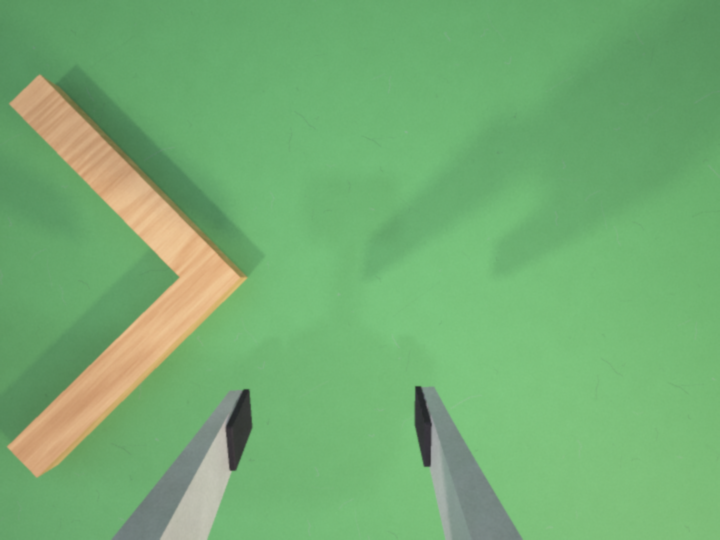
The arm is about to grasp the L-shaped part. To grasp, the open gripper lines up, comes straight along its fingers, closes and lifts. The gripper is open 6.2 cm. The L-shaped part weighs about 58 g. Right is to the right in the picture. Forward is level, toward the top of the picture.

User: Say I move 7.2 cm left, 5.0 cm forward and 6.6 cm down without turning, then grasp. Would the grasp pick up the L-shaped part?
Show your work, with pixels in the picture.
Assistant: Open fingertips: [144, 276] and [262, 274]
Their height above the table: 1.2 cm
Way in: clear.
The fingers overlap it by 0.7 cm from their tips.
Width at the pads: 3.9 cm
Once gripped, the pads press on it about 20° from head-on.
Weight: about 58 g
Center of mass: [125, 274]
The pads can hold that.
Answer: Yes.
